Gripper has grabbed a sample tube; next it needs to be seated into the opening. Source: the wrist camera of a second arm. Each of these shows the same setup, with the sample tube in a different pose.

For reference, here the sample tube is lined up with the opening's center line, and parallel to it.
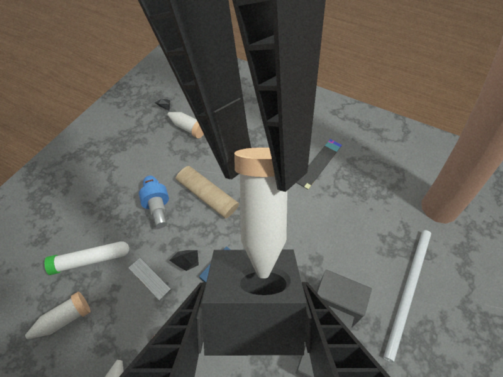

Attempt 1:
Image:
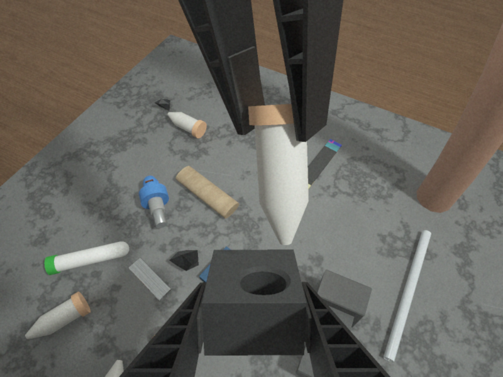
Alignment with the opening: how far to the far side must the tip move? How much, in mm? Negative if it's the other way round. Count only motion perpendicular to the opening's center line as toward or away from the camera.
7
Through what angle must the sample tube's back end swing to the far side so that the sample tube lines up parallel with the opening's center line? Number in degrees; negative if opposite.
-4
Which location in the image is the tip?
(285, 242)
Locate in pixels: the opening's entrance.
(263, 279)
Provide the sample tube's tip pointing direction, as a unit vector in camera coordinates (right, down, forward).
[0.06, 0.97, 0.22]

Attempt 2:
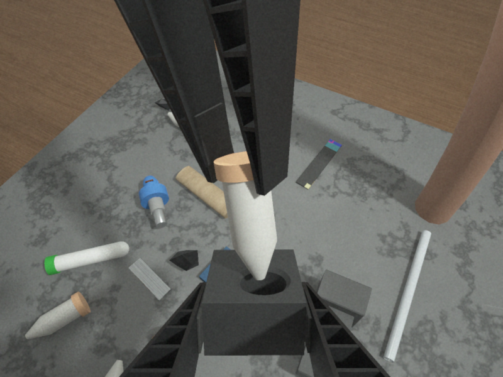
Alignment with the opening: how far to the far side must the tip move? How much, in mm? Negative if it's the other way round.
-1
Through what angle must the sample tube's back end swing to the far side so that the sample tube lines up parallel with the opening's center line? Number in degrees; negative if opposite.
1
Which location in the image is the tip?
(259, 277)
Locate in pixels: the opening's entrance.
(263, 279)
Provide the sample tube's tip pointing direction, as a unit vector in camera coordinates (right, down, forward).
[0.13, 0.95, 0.29]

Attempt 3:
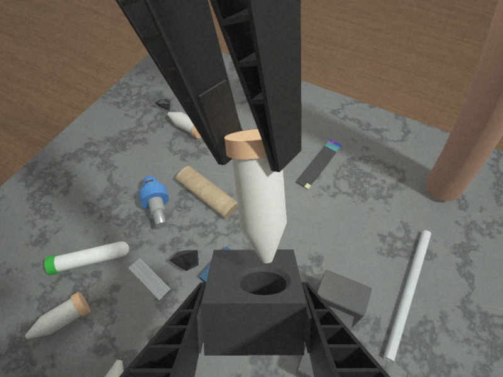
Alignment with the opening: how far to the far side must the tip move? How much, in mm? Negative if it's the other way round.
1
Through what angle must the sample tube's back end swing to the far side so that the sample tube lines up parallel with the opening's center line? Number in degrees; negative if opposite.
2
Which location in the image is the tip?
(267, 260)
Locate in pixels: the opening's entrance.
(263, 279)
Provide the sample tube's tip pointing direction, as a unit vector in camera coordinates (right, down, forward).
[0.10, 0.94, 0.32]

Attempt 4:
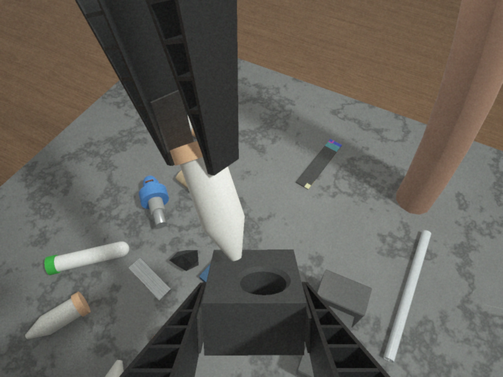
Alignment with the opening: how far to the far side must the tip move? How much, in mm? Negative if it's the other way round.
-6
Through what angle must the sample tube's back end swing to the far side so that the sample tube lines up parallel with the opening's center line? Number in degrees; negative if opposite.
-9
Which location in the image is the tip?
(236, 258)
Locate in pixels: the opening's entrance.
(263, 279)
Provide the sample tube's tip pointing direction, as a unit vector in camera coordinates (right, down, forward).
[0.31, 0.94, 0.14]

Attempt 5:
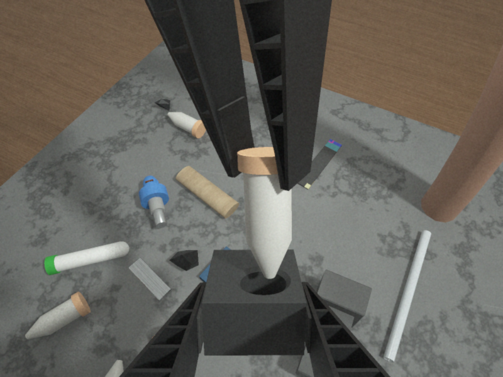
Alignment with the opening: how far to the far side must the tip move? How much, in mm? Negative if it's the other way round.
1
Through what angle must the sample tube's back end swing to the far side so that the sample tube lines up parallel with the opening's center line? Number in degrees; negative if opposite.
-1
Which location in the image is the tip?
(269, 275)
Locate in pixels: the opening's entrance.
(263, 279)
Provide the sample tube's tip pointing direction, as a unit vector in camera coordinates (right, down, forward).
[0.04, 0.96, 0.26]

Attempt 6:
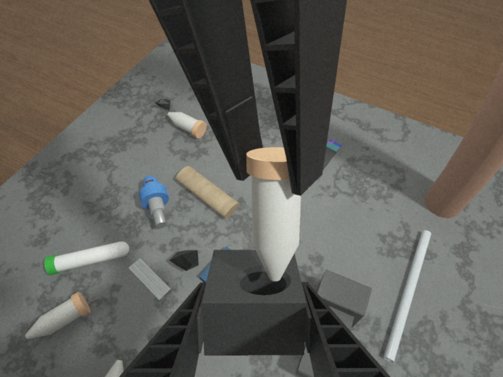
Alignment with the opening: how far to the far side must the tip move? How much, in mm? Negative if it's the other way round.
3
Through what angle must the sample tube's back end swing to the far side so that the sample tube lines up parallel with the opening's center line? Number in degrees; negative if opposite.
2
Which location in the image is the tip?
(274, 278)
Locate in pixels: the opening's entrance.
(263, 279)
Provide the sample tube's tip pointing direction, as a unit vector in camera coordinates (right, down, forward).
[0.01, 0.95, 0.33]
